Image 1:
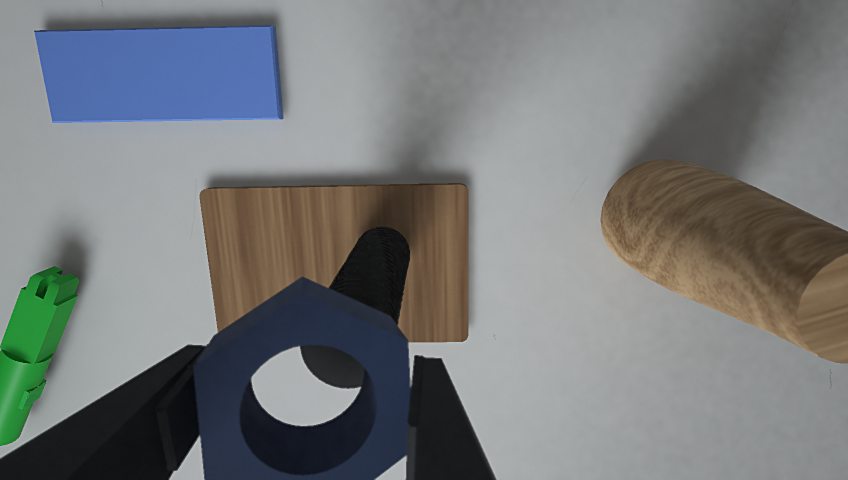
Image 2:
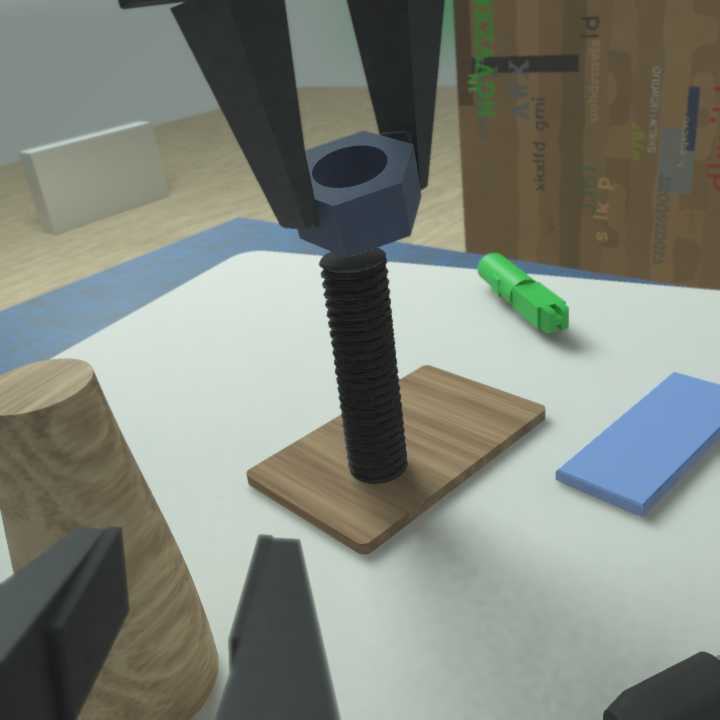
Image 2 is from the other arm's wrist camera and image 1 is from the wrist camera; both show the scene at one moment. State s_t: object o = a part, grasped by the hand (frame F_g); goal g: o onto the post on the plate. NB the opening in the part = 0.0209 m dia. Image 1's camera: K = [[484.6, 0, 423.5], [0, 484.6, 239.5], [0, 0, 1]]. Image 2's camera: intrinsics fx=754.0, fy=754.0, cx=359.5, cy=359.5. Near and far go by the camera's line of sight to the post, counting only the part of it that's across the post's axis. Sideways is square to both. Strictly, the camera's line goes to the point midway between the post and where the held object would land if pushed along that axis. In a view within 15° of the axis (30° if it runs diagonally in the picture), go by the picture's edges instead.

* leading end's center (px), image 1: (309, 372)
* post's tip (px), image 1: (345, 349)
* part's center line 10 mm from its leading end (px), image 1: (309, 393)
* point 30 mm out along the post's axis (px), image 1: (308, 442)
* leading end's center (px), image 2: (361, 218)
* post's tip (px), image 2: (352, 256)
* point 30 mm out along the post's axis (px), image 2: (339, 150)
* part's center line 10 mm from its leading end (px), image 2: (354, 188)
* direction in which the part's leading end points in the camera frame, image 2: [0.19, 0.70, 0.69]
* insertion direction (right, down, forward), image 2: [0.11, 0.88, 0.46]
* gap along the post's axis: 9.8 mm
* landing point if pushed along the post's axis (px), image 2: (365, 250)
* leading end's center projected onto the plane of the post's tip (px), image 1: (321, 348)
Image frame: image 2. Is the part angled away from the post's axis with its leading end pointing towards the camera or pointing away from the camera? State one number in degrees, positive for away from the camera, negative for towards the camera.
17.1
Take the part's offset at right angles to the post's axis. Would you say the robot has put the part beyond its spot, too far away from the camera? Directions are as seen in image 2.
Yes
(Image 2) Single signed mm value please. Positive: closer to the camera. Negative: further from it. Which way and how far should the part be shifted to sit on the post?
3.2
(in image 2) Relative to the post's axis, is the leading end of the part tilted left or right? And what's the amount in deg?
5.5 degrees right
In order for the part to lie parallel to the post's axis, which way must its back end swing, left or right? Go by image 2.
right
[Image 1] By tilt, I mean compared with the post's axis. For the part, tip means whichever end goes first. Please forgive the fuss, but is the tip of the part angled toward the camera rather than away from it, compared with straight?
No
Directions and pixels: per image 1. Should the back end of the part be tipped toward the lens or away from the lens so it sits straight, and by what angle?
Away from the lens, 14.9°
